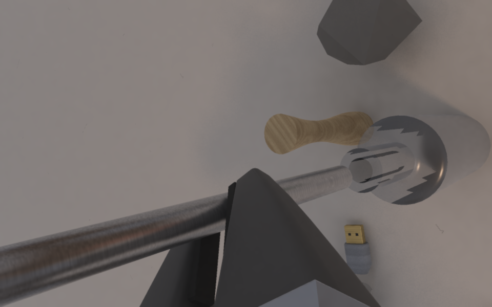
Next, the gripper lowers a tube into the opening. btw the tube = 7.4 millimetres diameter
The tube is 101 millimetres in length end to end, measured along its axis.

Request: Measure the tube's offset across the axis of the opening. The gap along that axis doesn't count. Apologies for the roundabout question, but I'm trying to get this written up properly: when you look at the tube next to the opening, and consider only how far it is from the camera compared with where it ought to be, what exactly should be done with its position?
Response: Move it closer to the camera
